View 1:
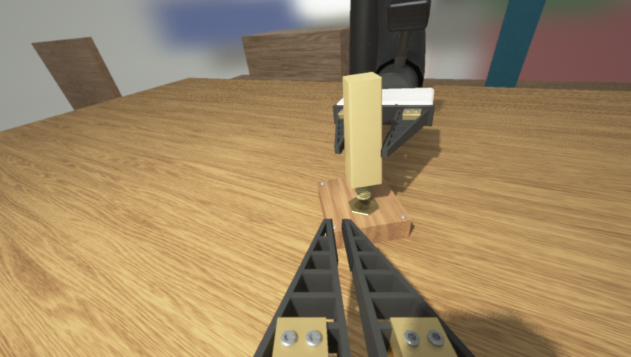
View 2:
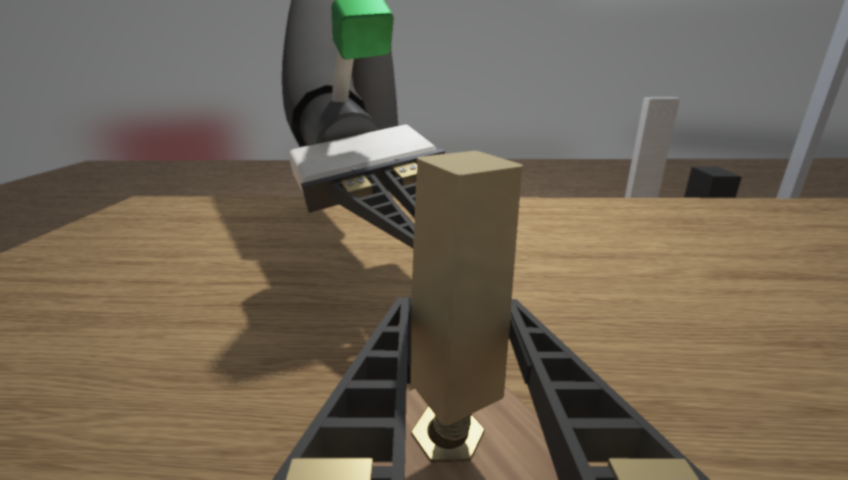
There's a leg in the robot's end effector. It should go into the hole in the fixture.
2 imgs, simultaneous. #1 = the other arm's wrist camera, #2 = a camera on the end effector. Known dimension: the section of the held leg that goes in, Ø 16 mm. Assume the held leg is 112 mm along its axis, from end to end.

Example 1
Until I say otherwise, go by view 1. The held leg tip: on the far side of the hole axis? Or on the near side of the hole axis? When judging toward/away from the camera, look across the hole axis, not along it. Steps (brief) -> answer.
View 1: tip at (363, 195), hole at (363, 204)
View 2: tip at (452, 424), hole at (447, 430)
Let g be the gap along the axis, d the offset away from view 1's camera, and s the offset to the right in view 1
s ≈ -0.5 mm
In view 1 it looks 9.0 mm out along the axis: 0.76 g + 0.65 d = 9.0
In view 2 it looks 2.1 mm out along the axis: 0.65 g - 0.72 d - 0.23 s = 2.1
Solving: g = 8.0 mm, d = 4.5 mm
Final answer: far side
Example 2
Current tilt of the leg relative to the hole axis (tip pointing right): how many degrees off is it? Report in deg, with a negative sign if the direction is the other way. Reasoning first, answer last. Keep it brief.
Tip at (363, 195)
50 mm back along its center line: (362, 150)
If it were straight, that would be at (364, 150)
The difference has a component of 1.9 px left
At about 1.14 px/mm, that's 1.9 / 1.14 = 1.7 mm
Its top leans asin(1.7 / 50) = 2° that way, so its tip points right
Final answer: 2
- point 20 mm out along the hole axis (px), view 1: (363, 188)
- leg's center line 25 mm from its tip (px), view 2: (455, 378)
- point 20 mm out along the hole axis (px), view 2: (448, 395)
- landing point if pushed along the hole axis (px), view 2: (452, 438)
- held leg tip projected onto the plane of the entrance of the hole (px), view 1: (363, 201)
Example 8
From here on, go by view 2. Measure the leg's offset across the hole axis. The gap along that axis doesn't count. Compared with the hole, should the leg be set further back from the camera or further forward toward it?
Further back
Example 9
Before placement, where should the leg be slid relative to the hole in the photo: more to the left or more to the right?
It should be slid more to the left.
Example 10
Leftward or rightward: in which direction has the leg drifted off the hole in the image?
Rightward
